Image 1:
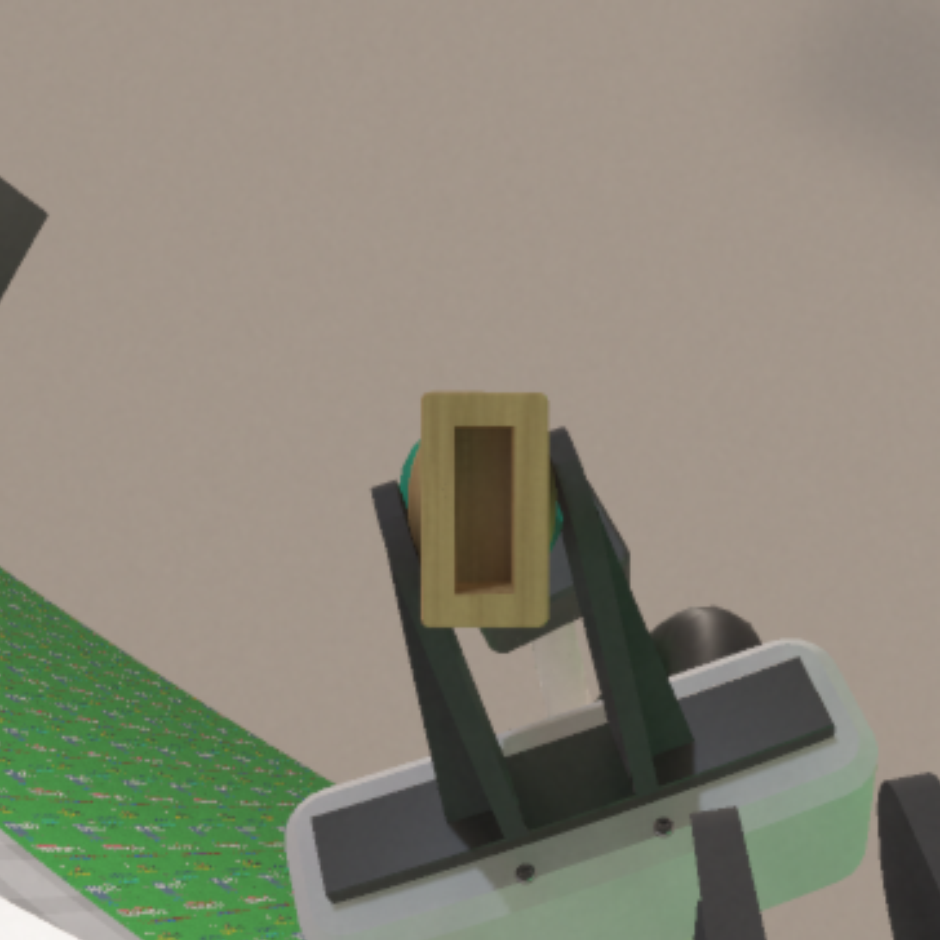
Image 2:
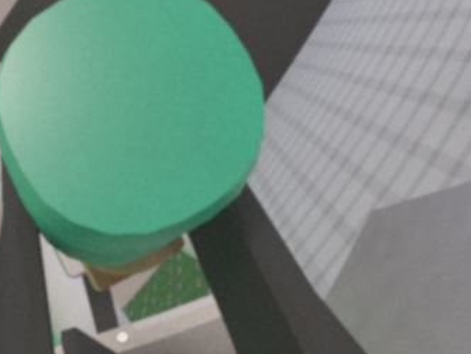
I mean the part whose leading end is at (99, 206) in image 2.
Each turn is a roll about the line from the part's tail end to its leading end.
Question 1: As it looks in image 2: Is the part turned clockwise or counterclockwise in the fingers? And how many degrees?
17.6 deg counterclockwise

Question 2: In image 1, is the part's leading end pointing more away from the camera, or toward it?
Toward

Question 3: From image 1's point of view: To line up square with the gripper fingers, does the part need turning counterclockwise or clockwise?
Counterclockwise

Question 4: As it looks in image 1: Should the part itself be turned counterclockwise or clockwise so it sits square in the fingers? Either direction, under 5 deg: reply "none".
Counterclockwise
